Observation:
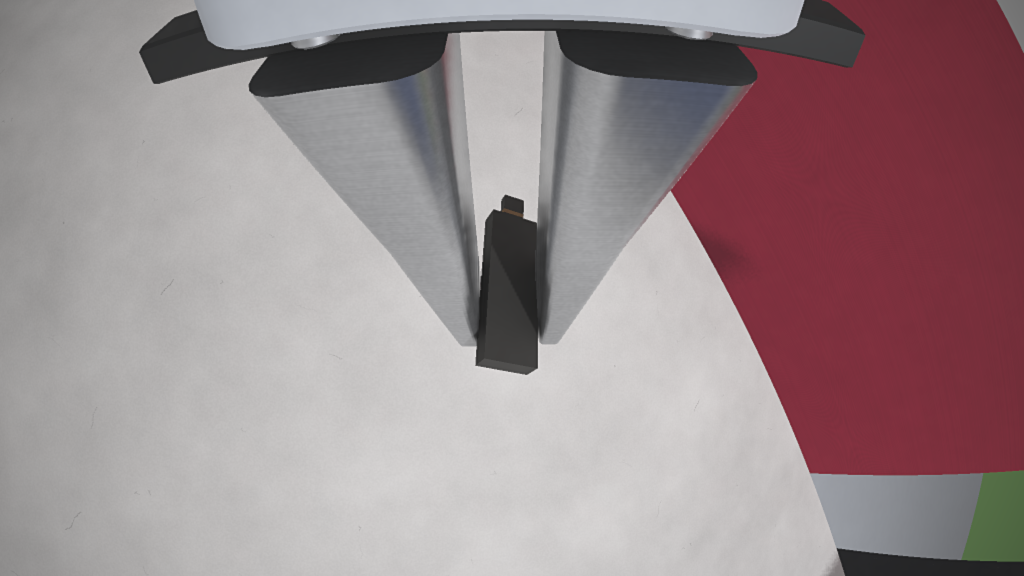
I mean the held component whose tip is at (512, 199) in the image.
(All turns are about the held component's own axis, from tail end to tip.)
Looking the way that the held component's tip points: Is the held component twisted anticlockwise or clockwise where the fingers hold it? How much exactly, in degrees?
25.6° clockwise
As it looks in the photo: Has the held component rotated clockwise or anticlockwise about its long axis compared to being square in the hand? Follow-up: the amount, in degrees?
25.6° clockwise
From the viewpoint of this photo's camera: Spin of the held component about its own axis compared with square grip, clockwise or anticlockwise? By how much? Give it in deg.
25.6° clockwise
